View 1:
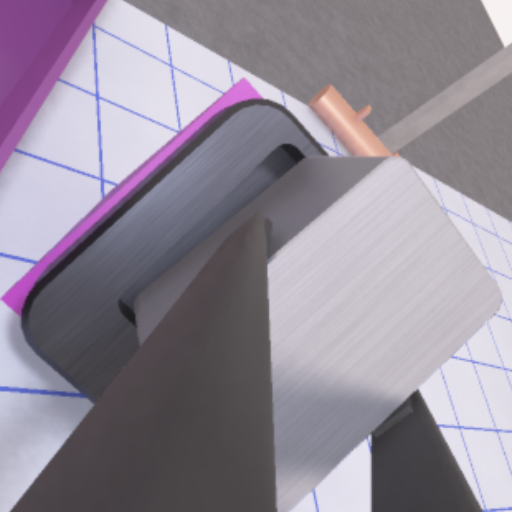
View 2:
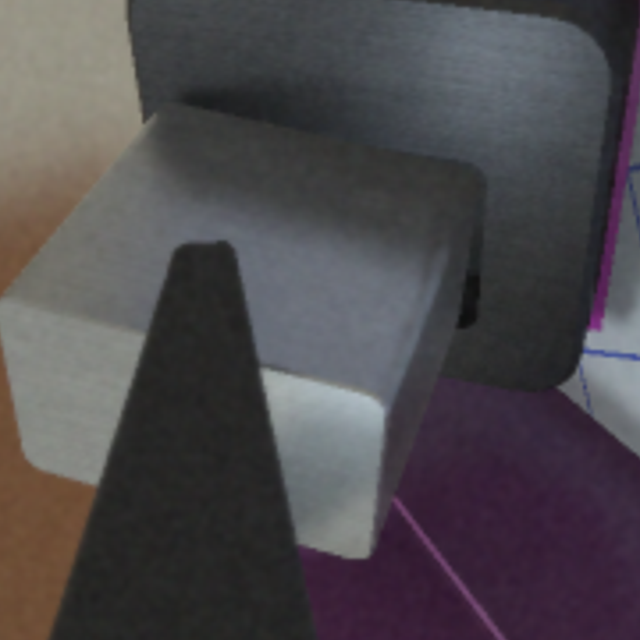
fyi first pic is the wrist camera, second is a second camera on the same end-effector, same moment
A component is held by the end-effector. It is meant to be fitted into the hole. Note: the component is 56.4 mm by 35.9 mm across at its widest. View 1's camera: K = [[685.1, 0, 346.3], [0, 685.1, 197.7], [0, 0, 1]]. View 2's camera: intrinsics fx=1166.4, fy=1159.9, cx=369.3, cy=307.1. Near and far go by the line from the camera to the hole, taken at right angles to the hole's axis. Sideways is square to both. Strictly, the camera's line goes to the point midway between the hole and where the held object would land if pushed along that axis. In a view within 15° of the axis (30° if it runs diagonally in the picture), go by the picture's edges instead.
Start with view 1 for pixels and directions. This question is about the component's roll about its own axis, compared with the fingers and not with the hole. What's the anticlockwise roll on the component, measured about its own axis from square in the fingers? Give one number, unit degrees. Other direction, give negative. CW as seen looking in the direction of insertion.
-4.4

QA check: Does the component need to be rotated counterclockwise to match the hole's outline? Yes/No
Yes

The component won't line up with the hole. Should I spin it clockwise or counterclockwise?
Spin it 4.4° counterclockwise.

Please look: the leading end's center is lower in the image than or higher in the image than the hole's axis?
Lower

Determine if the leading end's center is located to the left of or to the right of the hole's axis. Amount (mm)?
3 mm right

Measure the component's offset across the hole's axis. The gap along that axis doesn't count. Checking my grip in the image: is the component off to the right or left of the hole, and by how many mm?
Right, 3 mm
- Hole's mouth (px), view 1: (254, 270)
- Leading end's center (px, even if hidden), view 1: (270, 279)
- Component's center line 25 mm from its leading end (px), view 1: (296, 300)
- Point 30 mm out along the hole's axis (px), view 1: (282, 294)
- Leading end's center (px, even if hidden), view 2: (312, 218)
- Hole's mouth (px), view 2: (324, 226)
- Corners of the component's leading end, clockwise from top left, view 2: (160, 100), (479, 171), (454, 329), (170, 258)
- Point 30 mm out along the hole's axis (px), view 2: (266, 334)
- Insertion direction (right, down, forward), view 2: [0.28, -0.63, 0.73]
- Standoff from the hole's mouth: 3 mm
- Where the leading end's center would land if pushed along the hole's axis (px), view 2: (317, 209)
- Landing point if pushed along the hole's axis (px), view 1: (267, 277)
